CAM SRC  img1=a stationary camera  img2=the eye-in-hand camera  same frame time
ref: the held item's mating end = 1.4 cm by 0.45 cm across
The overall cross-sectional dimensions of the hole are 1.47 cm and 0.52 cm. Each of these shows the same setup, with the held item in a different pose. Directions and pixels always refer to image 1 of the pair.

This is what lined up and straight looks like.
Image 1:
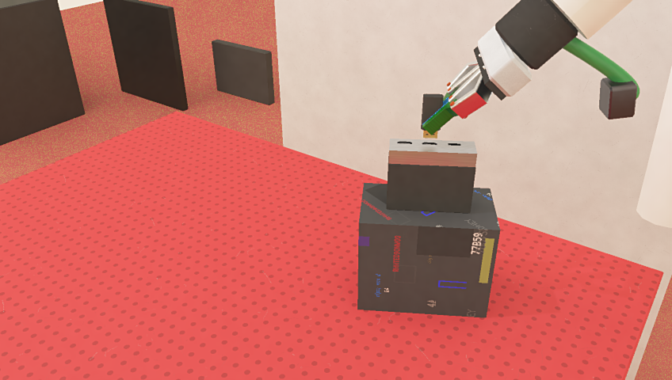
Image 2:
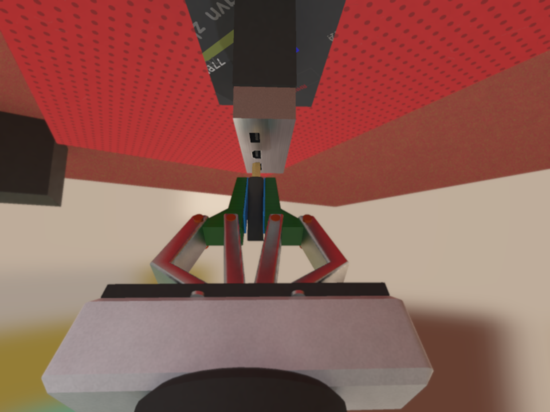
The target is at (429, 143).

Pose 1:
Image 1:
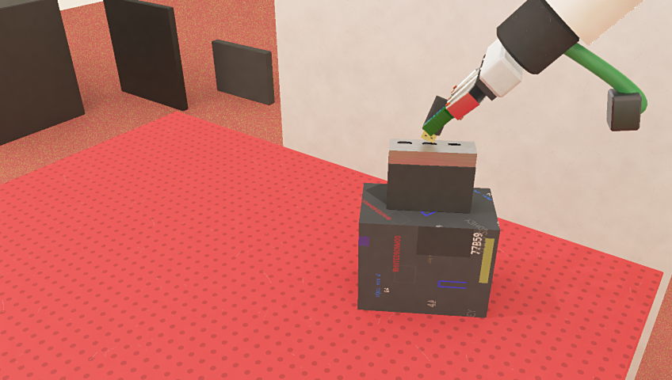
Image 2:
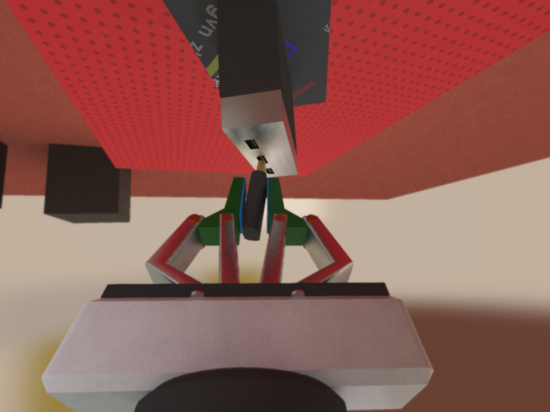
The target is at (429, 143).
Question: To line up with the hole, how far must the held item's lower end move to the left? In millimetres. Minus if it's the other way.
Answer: -2.7
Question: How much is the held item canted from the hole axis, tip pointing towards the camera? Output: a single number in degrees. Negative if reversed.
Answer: 9
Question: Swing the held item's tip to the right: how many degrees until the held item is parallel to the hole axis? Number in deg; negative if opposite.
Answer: 19
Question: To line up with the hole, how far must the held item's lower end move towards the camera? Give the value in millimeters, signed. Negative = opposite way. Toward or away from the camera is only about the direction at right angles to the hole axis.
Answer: 0.5
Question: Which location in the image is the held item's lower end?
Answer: (427, 139)

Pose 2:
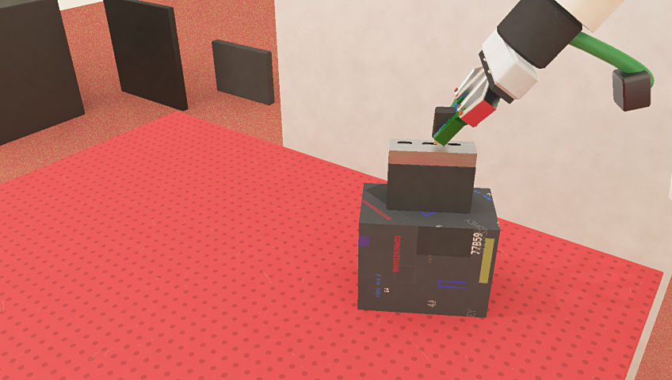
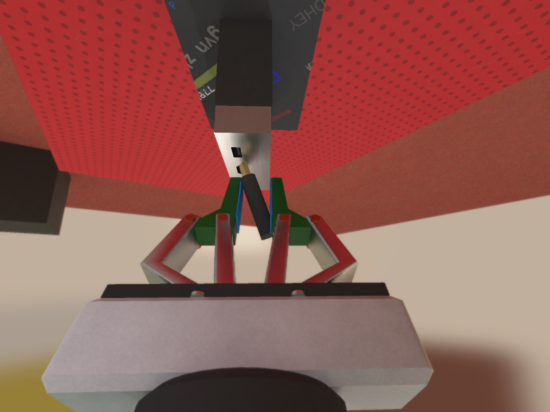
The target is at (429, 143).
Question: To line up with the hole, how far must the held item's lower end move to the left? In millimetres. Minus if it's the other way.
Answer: 11.2
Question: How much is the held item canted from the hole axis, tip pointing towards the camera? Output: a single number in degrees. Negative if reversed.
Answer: -20
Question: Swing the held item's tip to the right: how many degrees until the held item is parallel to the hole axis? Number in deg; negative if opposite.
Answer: 2
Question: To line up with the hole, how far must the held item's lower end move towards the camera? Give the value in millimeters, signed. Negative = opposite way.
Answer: -1.7
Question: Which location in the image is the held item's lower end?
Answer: (440, 142)

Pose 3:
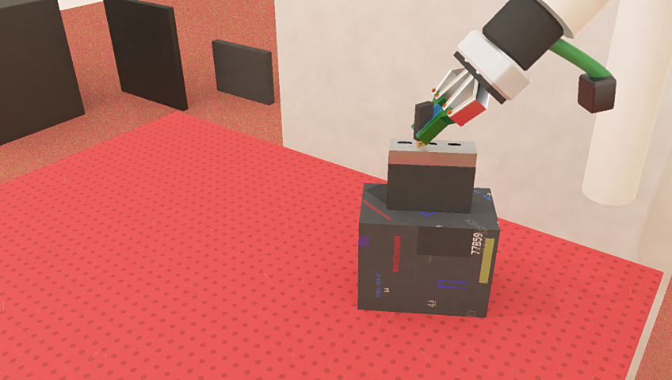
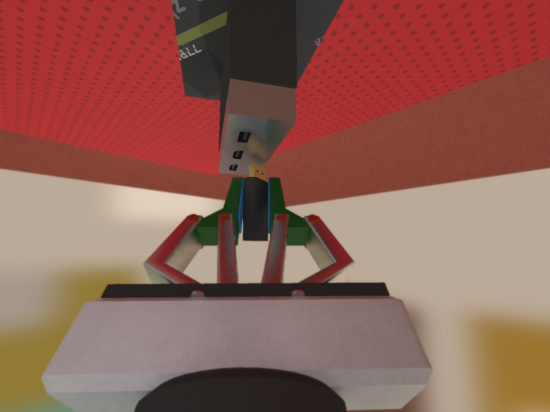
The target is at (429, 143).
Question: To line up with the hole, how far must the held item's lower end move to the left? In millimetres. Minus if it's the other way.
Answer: -7.5
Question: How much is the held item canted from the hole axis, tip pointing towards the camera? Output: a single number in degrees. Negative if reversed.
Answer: 0
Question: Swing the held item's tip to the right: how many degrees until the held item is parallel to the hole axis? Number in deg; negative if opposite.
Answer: 0
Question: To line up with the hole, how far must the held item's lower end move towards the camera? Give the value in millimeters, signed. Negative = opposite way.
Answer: -12.8
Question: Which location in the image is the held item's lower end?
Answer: (421, 146)

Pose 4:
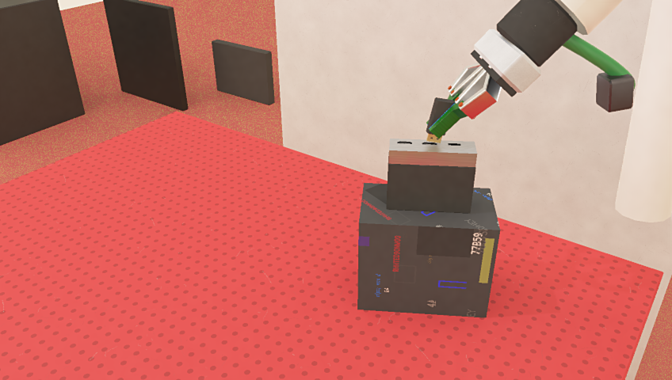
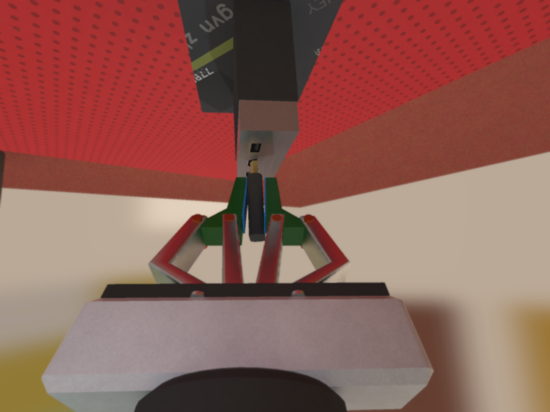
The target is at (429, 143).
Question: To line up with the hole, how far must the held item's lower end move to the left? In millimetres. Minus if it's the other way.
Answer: 3.4
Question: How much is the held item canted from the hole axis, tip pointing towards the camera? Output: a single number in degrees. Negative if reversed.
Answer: 2
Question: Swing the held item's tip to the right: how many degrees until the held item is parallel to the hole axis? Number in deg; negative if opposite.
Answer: 10
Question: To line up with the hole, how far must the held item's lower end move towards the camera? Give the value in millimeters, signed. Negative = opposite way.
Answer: -0.7
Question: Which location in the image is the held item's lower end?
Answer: (433, 141)
